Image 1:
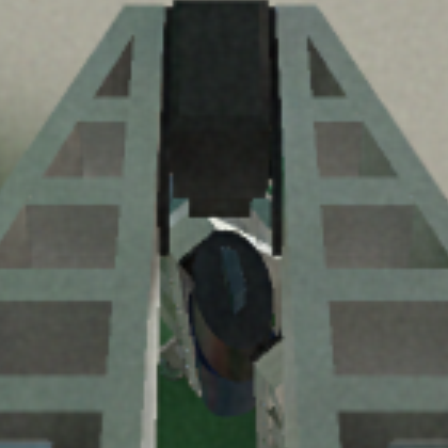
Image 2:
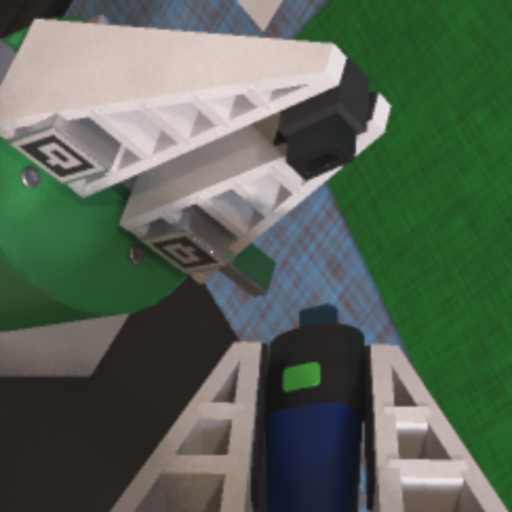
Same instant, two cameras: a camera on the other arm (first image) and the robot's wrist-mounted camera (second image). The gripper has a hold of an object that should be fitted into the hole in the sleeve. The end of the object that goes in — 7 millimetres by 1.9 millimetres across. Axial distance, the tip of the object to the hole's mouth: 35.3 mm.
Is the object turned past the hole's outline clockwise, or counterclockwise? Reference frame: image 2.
clockwise
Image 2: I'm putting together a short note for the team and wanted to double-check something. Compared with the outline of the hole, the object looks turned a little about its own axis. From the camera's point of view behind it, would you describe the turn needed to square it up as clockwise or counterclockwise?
Counterclockwise
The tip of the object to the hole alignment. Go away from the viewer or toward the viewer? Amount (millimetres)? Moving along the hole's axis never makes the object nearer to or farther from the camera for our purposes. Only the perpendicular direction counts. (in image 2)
away, 3 mm
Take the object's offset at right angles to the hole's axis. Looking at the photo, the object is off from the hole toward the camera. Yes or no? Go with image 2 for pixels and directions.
Yes
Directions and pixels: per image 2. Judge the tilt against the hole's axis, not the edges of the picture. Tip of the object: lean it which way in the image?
Right
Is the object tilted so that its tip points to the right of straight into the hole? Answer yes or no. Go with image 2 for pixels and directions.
no
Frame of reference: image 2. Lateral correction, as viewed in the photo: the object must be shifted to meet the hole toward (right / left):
Left
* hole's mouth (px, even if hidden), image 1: (220, 168)
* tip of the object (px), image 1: (234, 270)
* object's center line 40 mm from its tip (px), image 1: (229, 365)
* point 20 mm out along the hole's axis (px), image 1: (220, 244)
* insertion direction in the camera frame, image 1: [0.00, -0.63, -0.77]
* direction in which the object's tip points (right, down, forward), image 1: [0.01, -0.60, -0.80]
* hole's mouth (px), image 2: (320, 163)
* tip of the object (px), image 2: (316, 309)
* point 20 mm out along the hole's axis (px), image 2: (313, 246)
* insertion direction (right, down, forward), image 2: [0.06, -0.78, 0.63]
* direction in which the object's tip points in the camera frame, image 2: [0.01, -0.77, 0.64]
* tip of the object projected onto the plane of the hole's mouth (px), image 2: (328, 151)
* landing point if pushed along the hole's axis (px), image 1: (236, 142)
